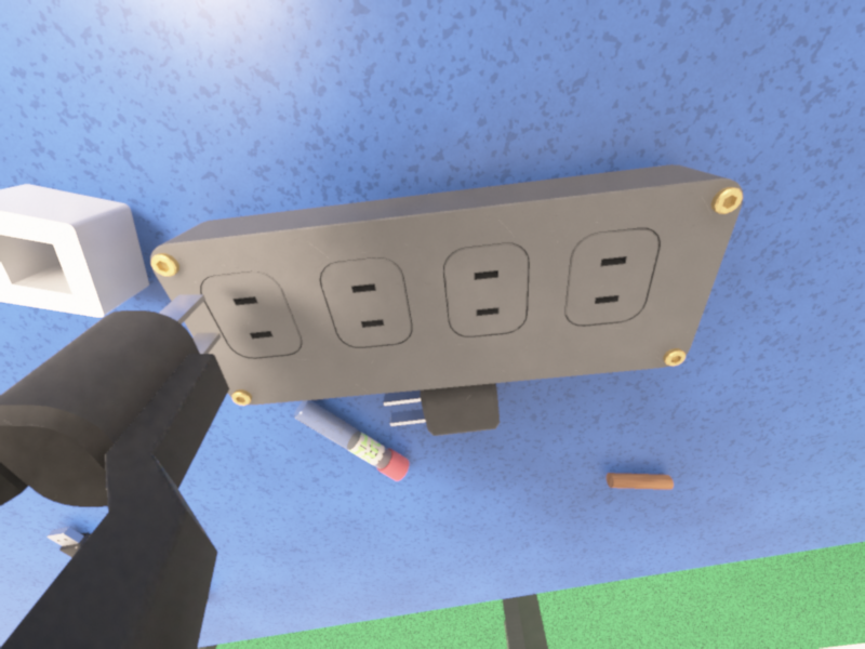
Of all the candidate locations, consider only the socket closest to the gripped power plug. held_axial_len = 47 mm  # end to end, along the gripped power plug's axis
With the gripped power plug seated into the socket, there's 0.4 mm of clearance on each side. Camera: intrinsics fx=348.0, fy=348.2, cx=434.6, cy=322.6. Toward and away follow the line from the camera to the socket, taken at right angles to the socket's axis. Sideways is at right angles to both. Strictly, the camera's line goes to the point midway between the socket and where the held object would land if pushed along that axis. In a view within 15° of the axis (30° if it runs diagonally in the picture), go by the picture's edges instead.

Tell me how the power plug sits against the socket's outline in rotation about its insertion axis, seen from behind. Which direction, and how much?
Clockwise, 8 degrees

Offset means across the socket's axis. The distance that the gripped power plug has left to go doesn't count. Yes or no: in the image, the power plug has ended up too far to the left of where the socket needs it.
Yes

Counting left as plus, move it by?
-10.8 mm

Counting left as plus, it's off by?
10.8 mm

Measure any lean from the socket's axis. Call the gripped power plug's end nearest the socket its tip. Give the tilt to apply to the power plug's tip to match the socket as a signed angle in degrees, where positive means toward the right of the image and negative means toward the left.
+2°
